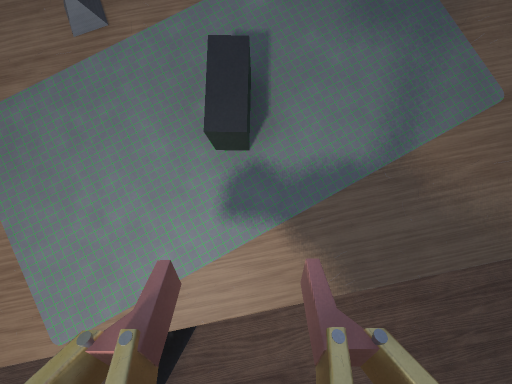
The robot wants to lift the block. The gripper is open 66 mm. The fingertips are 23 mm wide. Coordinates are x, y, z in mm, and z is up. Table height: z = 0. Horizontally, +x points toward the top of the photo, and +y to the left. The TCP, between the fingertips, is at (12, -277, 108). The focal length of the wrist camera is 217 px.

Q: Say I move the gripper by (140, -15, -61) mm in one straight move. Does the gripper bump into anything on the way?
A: Yes

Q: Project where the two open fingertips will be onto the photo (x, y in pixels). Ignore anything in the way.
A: (225, 87) and (301, 86)
